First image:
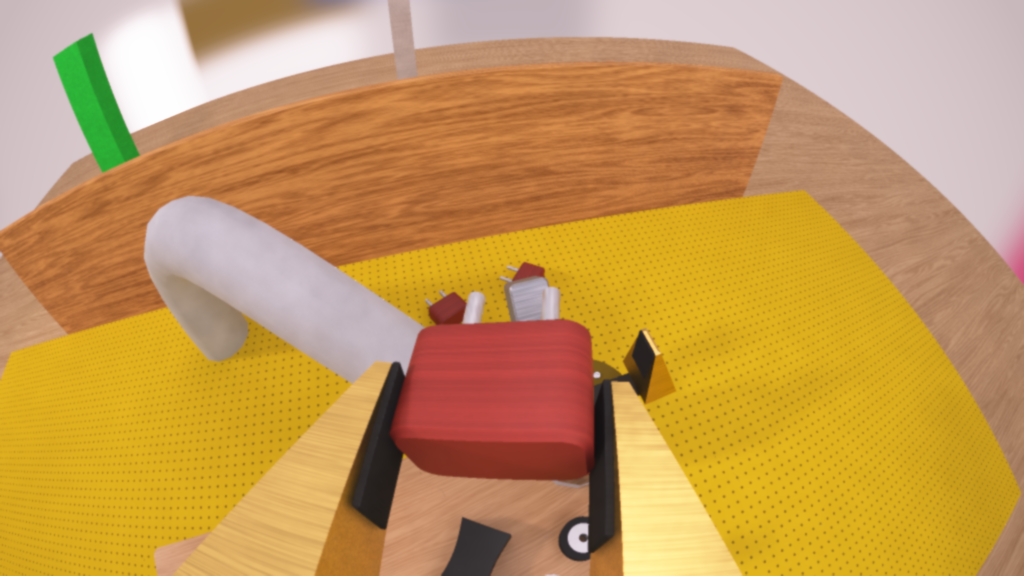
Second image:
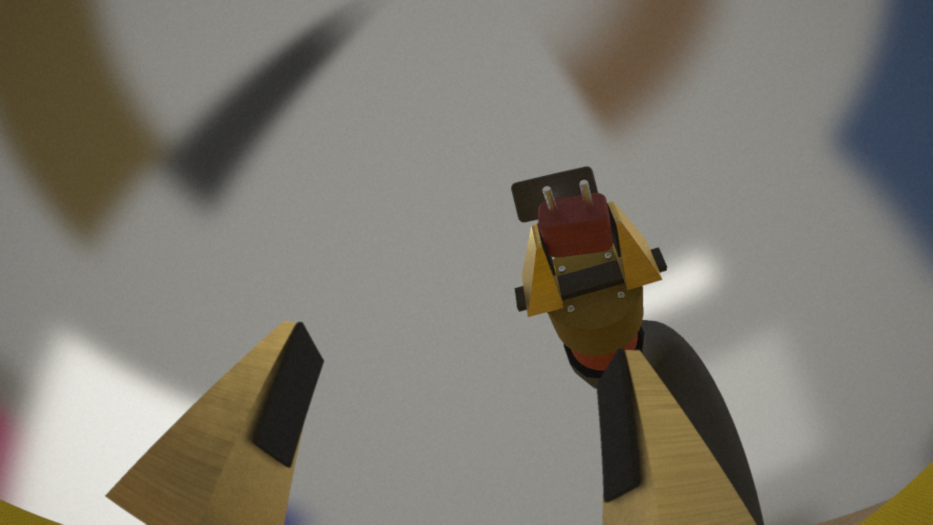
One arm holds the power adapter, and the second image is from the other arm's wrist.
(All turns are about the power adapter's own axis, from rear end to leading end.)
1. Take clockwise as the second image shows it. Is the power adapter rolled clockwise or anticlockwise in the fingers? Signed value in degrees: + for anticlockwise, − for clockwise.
-10.8
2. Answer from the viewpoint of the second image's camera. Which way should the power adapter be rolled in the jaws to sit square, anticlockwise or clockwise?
anticlockwise
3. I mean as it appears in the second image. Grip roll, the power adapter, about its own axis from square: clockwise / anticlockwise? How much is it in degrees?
clockwise, 10.8°
